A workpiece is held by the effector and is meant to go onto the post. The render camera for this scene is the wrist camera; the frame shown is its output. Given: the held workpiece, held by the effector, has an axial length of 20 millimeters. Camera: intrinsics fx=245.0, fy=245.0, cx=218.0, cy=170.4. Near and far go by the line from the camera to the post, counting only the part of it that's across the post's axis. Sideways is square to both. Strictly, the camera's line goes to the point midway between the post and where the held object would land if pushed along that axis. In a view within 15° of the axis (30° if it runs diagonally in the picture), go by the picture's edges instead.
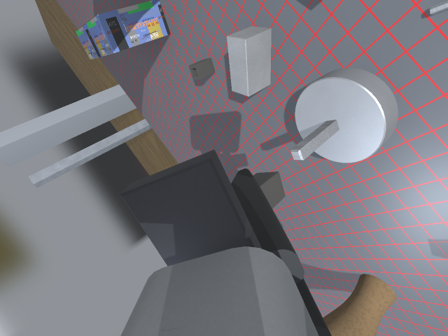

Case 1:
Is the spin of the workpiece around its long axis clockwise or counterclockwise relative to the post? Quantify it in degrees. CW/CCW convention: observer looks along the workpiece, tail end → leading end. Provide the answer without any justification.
0°
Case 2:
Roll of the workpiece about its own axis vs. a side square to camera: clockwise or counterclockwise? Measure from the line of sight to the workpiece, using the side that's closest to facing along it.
clockwise
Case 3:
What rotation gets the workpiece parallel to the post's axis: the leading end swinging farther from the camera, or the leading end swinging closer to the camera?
closer
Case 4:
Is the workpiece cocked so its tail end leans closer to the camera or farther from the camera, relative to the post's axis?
closer
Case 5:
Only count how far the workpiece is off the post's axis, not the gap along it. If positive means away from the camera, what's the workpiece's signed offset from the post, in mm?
+2 mm
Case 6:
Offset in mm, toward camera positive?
-2 mm
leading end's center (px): [270, 184]
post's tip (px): [295, 155]
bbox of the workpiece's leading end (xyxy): [256, 171, 285, 196]
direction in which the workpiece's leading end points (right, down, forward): [0.64, -0.37, 0.67]
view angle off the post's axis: 49°
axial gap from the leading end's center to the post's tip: 25 mm
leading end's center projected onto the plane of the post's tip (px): [297, 161]
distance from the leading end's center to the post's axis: 4 mm
